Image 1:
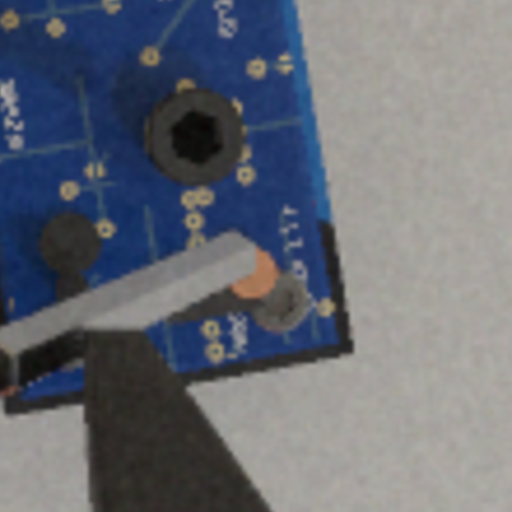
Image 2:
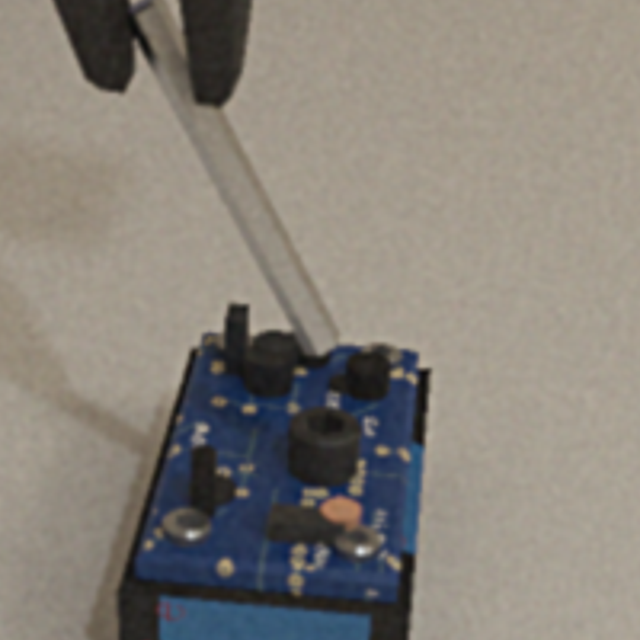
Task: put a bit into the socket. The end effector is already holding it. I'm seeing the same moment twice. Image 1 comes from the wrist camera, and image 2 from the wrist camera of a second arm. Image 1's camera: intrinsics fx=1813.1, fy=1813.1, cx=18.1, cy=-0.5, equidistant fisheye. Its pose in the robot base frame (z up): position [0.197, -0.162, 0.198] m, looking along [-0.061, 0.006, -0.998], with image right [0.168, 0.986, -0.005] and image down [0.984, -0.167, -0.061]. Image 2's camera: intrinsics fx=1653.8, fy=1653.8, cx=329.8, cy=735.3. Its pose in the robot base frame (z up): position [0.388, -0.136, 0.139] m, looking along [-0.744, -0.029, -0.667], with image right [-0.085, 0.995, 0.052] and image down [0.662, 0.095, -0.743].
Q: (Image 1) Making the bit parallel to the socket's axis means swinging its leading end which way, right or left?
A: Left
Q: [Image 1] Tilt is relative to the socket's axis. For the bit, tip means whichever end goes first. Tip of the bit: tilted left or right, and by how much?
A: Right by 28°
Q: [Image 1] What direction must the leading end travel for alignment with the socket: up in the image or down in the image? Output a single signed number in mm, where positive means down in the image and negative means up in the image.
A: -10
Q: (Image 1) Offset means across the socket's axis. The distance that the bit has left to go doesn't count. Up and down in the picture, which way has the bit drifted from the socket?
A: Down
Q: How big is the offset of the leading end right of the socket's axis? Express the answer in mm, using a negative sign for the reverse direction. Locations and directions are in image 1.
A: 2
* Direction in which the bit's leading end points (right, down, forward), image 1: [0.48, -0.05, 0.88]
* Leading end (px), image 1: (234, 256)
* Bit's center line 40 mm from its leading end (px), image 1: (9, 359)
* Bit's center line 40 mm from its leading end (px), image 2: (154, 28)
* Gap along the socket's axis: 17 mm
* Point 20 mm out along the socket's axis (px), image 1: (219, 140)
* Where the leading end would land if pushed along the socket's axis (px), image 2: (317, 466)
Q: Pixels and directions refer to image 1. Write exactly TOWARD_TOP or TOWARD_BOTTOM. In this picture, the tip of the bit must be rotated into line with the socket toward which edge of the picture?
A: TOWARD_BOTTOM
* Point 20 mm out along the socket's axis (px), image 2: (333, 279)
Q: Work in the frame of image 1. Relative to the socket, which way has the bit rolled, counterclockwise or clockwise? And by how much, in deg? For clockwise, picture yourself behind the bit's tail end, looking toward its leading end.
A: Clockwise, 9°
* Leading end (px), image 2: (324, 346)
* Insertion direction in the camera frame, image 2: [-0.05, 0.74, 0.67]
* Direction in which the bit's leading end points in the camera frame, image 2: [0.44, 0.68, 0.58]
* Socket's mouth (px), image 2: (325, 423)
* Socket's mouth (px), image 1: (197, 137)
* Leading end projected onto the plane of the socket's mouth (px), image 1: (214, 242)
